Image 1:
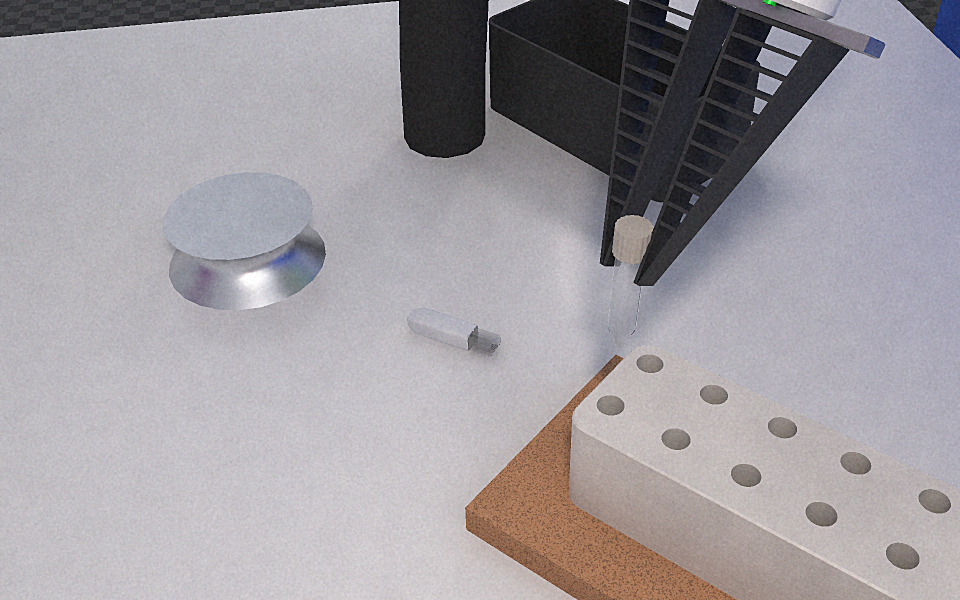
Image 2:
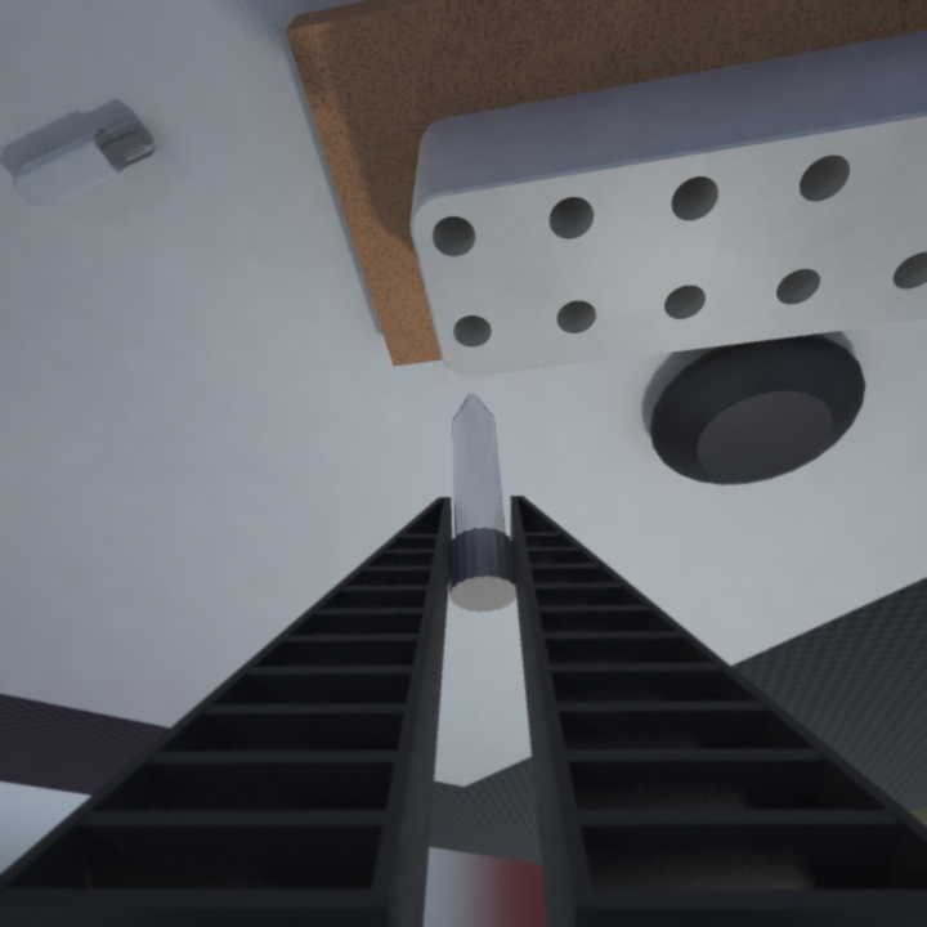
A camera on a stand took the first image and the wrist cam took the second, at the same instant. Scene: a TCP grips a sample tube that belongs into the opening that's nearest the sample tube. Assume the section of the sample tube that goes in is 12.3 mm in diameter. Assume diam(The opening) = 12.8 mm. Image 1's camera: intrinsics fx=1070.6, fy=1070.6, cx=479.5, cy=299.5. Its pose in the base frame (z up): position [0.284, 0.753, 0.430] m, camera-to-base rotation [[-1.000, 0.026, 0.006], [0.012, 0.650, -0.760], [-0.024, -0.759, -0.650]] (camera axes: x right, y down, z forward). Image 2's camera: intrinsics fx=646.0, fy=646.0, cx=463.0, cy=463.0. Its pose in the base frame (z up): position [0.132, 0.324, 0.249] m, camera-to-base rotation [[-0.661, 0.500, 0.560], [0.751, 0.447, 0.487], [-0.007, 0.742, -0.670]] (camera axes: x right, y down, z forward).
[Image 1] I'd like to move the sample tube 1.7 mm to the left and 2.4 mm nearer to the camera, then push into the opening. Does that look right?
Yes. It's already straight, so go ahead.
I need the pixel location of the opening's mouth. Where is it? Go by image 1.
(610, 405)
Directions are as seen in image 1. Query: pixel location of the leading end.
(619, 345)
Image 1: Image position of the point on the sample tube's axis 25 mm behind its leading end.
(624, 302)
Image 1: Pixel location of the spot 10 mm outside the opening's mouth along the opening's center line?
(611, 389)
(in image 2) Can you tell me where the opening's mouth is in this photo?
(472, 331)
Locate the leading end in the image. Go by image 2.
(472, 397)
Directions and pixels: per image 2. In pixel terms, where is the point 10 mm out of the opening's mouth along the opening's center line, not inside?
(472, 350)
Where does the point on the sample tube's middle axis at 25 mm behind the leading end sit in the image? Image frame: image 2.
(475, 460)
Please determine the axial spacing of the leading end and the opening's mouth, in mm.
35.7
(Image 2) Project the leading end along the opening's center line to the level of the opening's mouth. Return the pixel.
(471, 324)
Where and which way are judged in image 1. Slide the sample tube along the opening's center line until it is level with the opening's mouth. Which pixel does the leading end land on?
(614, 401)
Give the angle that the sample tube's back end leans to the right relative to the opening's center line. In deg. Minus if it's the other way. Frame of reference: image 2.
+2
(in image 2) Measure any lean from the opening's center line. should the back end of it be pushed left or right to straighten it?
left
